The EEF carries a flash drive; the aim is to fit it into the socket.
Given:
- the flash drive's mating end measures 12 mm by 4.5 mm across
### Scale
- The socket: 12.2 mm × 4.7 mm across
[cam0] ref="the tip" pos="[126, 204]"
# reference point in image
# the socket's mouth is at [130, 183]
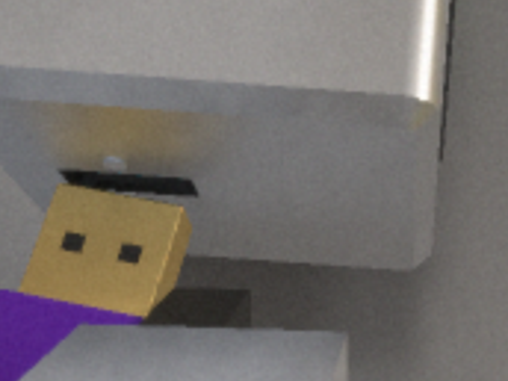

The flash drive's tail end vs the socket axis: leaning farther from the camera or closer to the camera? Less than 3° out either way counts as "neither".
Closer
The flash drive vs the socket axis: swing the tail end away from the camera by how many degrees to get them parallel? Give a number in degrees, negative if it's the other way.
5
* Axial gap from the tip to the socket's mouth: 2.1 mm
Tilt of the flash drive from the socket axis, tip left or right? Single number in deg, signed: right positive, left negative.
10
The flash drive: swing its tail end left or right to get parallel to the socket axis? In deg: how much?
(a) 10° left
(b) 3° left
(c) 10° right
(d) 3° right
c
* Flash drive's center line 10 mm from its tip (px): [93, 301]
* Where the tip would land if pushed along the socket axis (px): [129, 183]
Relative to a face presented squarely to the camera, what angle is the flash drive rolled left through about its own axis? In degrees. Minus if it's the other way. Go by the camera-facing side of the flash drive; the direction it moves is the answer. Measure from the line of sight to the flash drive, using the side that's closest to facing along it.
22
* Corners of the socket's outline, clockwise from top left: [56, 168], [191, 178], [200, 197], [72, 188]
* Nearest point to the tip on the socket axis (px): [127, 204]
